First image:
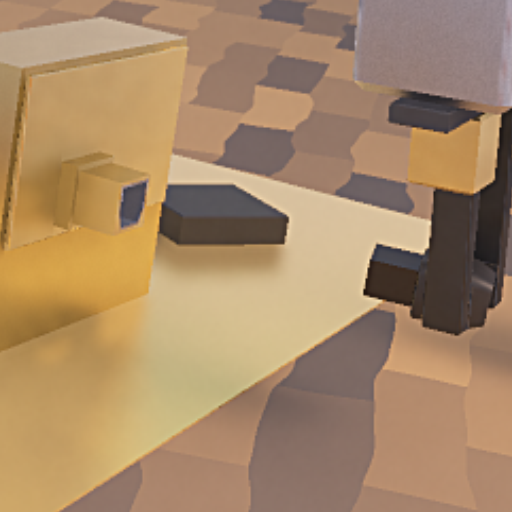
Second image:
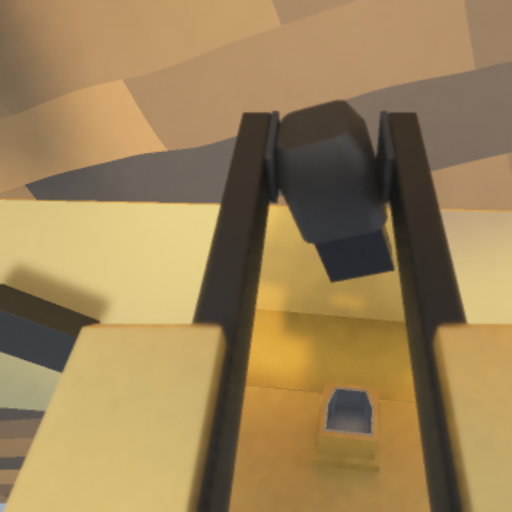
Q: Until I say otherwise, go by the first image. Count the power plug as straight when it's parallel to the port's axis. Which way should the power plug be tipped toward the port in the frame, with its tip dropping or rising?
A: rising
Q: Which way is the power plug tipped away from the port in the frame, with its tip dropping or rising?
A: dropping
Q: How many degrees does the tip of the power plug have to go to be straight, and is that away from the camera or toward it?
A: 17°, away from the camera
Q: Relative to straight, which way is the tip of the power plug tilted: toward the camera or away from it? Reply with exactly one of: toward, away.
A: toward
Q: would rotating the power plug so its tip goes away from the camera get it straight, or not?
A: yes
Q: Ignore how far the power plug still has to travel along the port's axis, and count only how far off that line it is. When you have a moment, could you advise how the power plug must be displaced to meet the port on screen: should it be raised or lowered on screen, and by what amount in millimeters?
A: Lowered, 2 mm
